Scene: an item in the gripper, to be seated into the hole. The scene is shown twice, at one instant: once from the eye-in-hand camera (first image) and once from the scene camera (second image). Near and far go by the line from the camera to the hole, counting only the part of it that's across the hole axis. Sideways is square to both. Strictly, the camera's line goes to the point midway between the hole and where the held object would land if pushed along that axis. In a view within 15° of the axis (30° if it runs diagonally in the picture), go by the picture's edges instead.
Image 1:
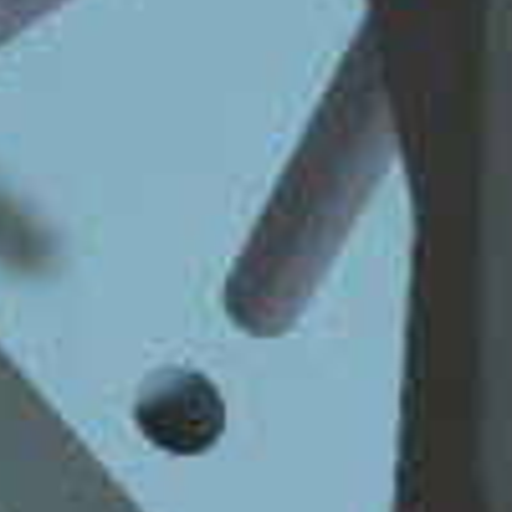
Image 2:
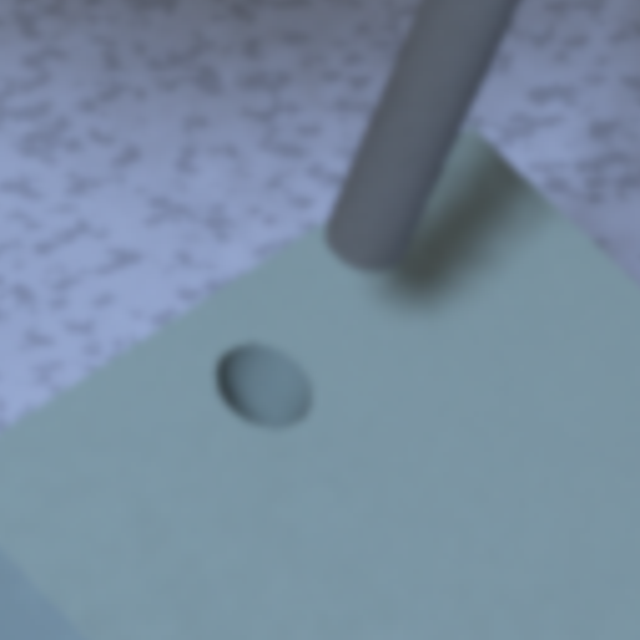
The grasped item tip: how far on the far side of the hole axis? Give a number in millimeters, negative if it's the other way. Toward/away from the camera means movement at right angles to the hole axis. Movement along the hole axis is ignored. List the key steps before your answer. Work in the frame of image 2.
Image 2: leading end at [364, 239], hole at [264, 385]
Image 1: leading end at [261, 299], hole at [179, 409]
Let g be the gap along the axis, d the offset away from image 2's camera, and s the offset to the right in image 2
s ≈ 1.5 mm
In image 2 it looks 15.9 mm out along the axis: 0.66 g + 0.75 d = 15.9
In image 1 it looks 2.5 mm across the axis (right is positive): -1.0 d + 0.03 s = 2.5
Solving: g = 26.9 mm, d = -2.5 mm
=> -2.5
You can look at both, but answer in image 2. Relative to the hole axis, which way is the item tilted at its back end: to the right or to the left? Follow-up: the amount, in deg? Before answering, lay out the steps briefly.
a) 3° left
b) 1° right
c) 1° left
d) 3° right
Leading end at [364, 239]
20 mm back along its center line: [429, 93]
If it were straight, that would be at [444, 97]
The difference has a component of 14.5 px to the left
At about 11.63 px/mm, that's 14.5 / 11.63 = 1.2 mm
Its back end leans asin(1.2 / 20) = 3° that way, so its leading end points to the right
=> a
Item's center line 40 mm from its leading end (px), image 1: [363, 119]
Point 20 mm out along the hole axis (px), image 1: [217, 328]
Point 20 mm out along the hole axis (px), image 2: [334, 259]
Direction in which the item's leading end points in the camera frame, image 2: [-0.21, 0.58, 0.79]
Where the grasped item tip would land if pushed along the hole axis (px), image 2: [268, 410]
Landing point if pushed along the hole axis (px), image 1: [206, 410]
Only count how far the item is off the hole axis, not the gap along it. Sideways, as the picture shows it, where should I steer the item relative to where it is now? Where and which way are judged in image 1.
Further left
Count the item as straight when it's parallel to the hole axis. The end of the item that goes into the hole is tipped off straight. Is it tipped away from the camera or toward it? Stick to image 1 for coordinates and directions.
away
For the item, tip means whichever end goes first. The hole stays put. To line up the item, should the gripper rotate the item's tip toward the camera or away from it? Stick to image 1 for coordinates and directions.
Rotate the tip 4° toward the camera.
